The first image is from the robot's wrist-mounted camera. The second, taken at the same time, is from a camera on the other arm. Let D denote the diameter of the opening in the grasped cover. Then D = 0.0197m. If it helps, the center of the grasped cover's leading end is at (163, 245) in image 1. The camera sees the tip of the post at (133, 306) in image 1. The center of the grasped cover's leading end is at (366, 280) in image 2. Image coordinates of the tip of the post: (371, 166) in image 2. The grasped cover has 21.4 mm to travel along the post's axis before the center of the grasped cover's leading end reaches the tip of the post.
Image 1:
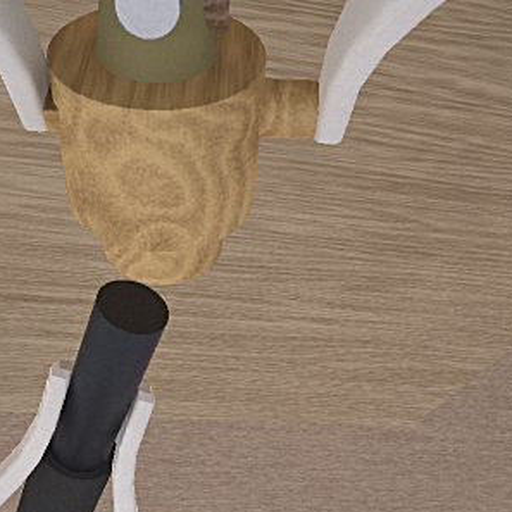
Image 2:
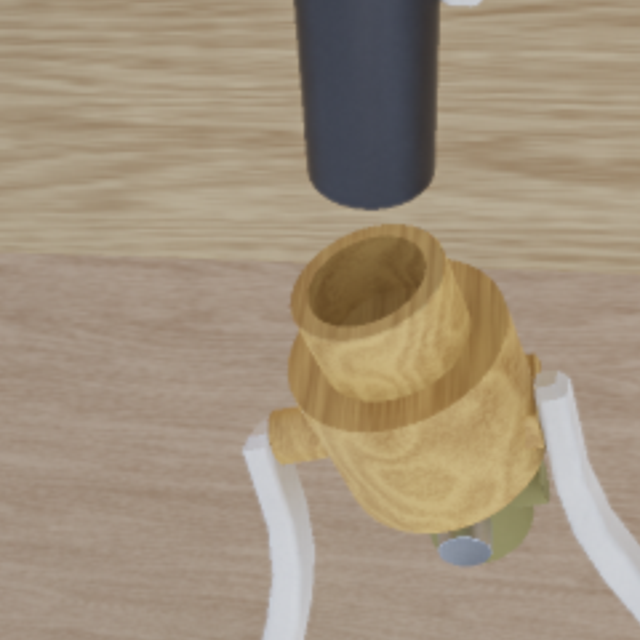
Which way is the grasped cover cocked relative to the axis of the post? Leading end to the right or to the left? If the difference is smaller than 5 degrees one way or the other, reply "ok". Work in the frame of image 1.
right
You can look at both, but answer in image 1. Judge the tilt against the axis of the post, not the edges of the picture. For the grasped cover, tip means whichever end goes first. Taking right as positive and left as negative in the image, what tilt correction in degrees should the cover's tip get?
-18.1°
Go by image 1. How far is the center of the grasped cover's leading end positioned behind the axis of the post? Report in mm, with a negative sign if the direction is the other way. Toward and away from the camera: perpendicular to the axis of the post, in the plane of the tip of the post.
-1.3
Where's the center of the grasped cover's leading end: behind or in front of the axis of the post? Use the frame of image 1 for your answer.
in front
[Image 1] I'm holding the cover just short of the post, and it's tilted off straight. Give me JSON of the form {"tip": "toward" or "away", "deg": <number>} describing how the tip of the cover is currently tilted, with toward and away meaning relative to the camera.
{"tip": "away", "deg": 4.9}
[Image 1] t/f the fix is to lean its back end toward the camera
false
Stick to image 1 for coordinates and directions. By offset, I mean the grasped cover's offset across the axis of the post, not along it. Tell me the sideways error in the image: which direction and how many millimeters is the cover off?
Right, 1.3 mm
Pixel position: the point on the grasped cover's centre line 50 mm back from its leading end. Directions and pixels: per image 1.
(156, 8)
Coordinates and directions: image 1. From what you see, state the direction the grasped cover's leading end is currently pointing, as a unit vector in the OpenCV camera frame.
[-0.03, 0.61, 0.79]
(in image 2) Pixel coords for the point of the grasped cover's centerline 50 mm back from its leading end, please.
(456, 467)
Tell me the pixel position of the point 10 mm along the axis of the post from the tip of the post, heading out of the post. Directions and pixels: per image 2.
(372, 219)
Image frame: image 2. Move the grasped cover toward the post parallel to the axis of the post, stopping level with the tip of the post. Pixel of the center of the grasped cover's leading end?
(362, 173)
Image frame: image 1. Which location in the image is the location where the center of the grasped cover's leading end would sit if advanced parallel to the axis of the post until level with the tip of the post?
(137, 312)
